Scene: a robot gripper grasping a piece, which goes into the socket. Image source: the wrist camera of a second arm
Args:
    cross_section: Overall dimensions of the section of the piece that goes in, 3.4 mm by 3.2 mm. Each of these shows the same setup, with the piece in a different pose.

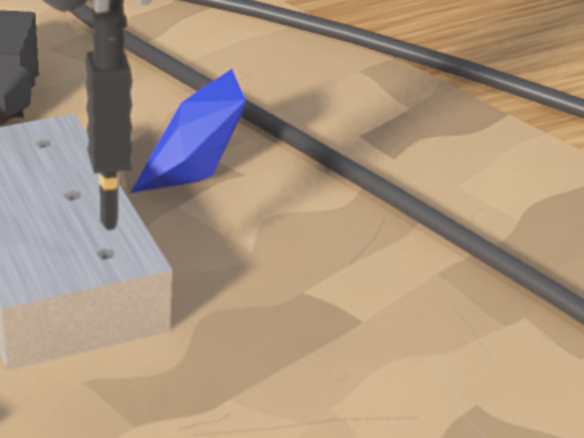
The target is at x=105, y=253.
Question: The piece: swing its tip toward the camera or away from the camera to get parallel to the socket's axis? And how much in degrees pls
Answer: 0°
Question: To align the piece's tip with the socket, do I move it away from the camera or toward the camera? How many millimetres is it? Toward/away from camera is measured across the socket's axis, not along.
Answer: Away, 3.4 mm
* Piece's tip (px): x=109, y=227

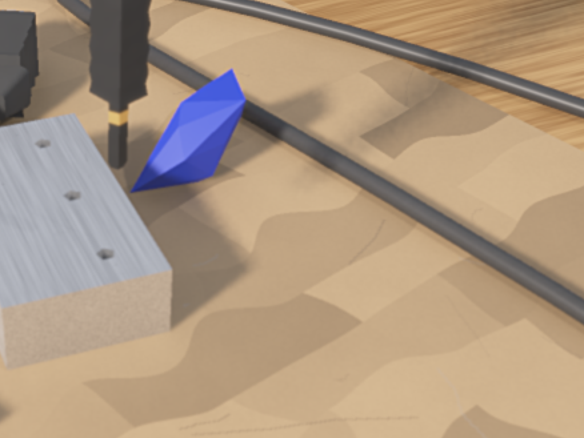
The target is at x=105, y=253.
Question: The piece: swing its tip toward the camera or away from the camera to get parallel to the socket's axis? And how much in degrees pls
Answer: 0°
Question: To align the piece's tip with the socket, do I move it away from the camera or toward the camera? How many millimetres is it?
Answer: Away, 0.5 mm
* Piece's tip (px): x=116, y=166

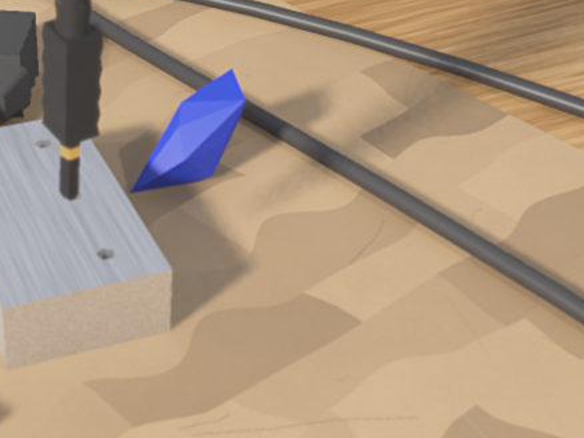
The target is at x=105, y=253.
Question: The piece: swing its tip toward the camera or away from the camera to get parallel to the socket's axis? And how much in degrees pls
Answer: Toward, 6°
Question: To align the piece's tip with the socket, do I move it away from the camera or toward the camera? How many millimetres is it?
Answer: Away, 6.8 mm
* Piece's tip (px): x=69, y=195

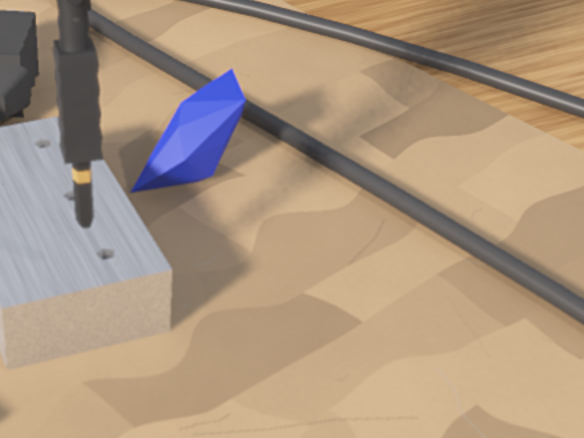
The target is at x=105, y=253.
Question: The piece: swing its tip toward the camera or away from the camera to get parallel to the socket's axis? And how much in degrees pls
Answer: Away, 7°
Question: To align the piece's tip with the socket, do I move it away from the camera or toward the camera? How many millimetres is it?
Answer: Away, 5.6 mm
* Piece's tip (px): x=85, y=225

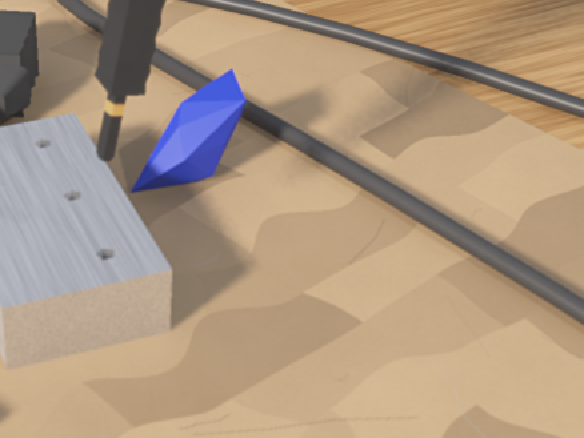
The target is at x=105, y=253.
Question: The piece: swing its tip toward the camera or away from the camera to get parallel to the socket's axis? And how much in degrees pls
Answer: Away, 5°
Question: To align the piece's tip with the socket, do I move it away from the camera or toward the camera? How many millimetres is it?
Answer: Toward, 2.4 mm
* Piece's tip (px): x=104, y=158

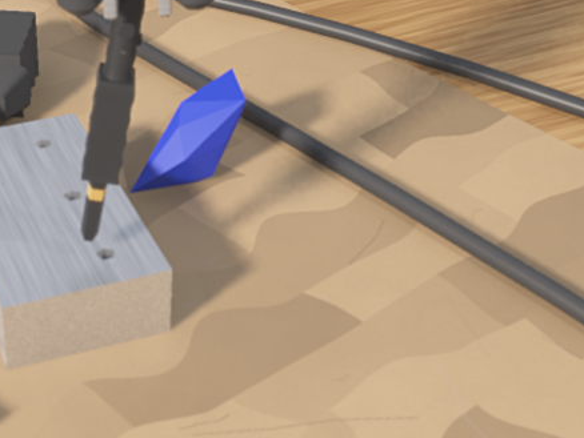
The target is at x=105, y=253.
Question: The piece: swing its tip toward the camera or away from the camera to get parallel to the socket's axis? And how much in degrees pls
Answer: Away, 3°
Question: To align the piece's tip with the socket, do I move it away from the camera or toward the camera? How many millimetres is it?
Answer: Away, 1.2 mm
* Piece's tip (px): x=88, y=238

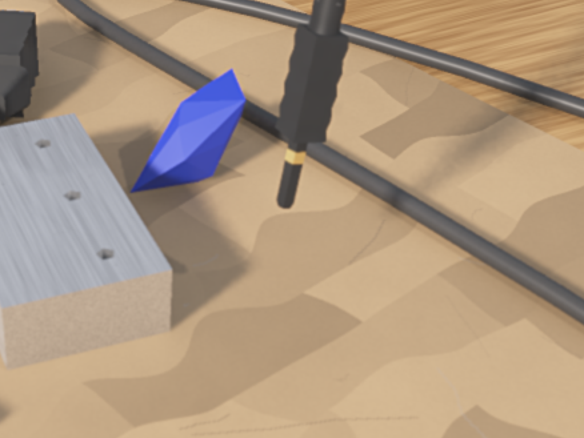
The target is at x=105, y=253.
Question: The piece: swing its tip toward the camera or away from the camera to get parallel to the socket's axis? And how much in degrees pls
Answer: Away, 11°
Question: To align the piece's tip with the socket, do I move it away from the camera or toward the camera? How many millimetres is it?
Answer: Toward, 6.7 mm
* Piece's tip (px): x=284, y=206

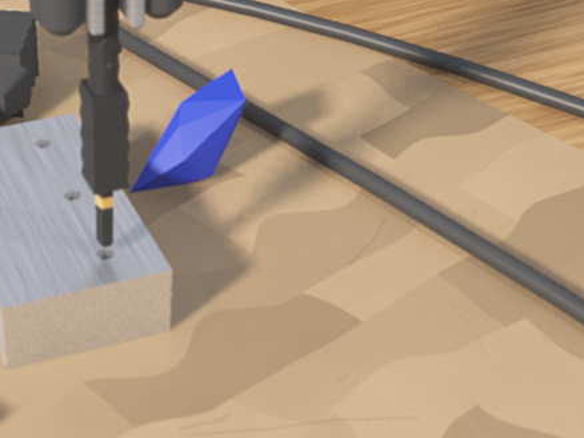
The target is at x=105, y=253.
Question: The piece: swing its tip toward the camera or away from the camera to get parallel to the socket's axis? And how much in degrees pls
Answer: 0°
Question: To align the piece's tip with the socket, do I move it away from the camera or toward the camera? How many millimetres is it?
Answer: 0.0 mm
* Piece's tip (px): x=105, y=244
